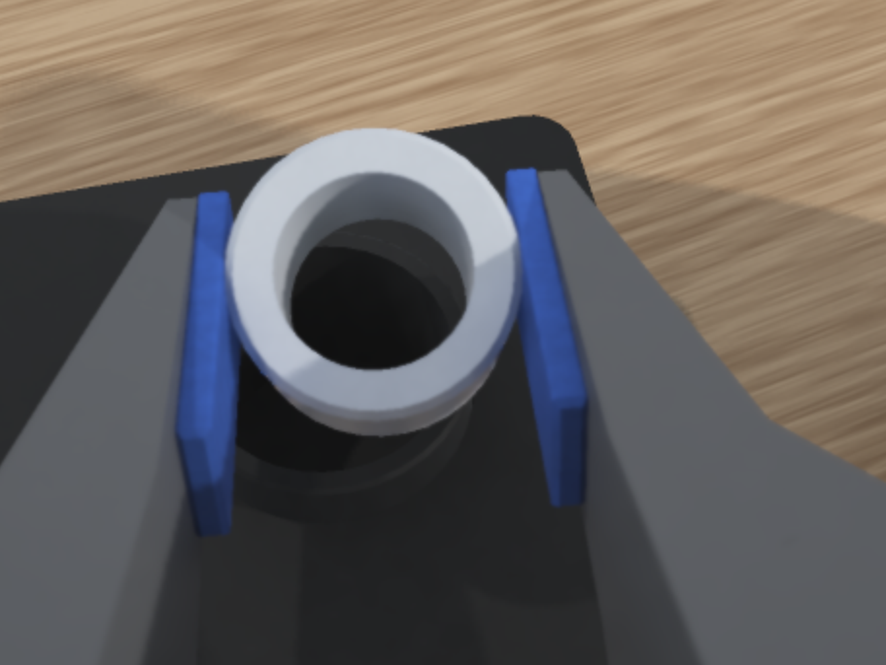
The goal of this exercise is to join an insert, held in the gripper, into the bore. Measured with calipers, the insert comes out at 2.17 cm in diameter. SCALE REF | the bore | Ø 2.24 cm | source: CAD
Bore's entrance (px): [324, 353]
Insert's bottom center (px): [378, 305]
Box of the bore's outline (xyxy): [194, 246, 452, 471]
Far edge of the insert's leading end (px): [366, 179]
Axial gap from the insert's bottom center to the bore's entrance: 7.3 mm
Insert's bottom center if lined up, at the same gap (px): [319, 310]
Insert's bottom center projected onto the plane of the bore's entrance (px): [380, 348]
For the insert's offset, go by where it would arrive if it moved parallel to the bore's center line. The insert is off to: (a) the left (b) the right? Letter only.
b
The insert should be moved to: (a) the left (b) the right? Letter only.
a
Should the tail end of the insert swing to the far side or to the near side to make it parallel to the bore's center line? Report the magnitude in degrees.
Far side, 22°
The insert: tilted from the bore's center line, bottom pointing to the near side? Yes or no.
No
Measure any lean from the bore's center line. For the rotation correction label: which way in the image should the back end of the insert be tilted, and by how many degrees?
Right, 2°
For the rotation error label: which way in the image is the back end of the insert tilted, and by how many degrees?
Left, 2°
